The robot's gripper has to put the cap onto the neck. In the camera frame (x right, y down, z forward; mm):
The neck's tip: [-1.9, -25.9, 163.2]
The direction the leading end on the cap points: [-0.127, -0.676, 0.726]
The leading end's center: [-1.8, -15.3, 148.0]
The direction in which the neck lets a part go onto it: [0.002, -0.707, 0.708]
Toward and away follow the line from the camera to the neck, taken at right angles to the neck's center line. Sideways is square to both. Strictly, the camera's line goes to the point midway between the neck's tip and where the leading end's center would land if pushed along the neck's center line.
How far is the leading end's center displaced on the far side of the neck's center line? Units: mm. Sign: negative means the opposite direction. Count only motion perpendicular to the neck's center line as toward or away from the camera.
-3
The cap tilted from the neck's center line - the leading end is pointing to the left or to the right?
Left
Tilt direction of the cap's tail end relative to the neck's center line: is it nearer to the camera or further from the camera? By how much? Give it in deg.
Nearer, 2°
